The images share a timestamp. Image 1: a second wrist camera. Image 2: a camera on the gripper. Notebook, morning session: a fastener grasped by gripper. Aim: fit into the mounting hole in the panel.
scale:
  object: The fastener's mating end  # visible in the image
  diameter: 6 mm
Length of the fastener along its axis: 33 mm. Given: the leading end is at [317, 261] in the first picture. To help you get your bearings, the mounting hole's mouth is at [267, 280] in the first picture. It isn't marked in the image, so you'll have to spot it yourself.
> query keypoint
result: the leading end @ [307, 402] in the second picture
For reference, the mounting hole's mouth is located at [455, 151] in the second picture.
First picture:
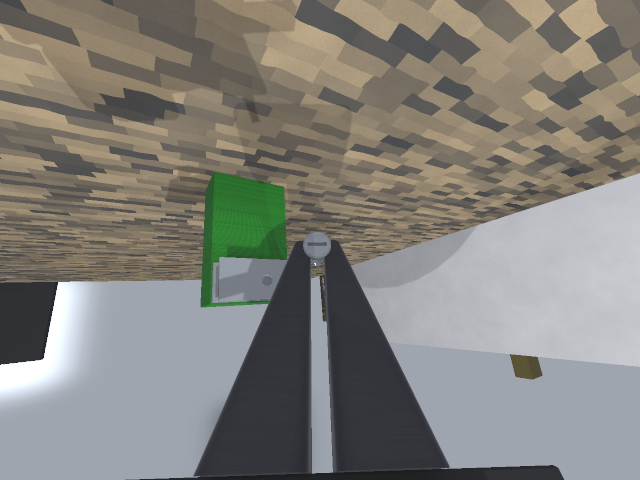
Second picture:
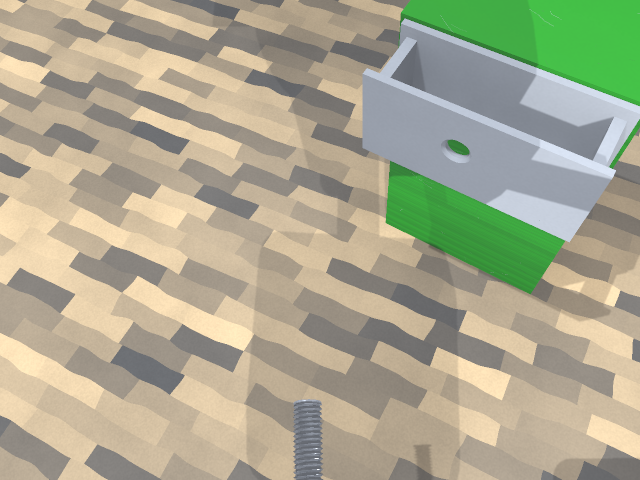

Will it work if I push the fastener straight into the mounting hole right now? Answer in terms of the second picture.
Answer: Not yet. Swing the fastener's tail end 33° left and 6° away from the camera, pivoting on its leading end. Shift the fastener 1.3 mm left. Then slide it straight in.
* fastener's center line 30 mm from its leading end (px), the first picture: [317, 246]
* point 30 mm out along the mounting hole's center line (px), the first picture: [284, 273]
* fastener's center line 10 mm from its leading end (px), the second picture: [308, 453]
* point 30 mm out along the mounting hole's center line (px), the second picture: [398, 243]
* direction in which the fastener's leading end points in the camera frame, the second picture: [-0.03, -0.89, 0.45]
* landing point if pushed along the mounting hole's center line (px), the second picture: [460, 154]
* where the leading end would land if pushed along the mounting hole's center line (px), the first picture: [265, 279]

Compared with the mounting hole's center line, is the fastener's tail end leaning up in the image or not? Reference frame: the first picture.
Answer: yes

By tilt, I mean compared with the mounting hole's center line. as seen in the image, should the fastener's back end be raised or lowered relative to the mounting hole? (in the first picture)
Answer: it should be lowered.
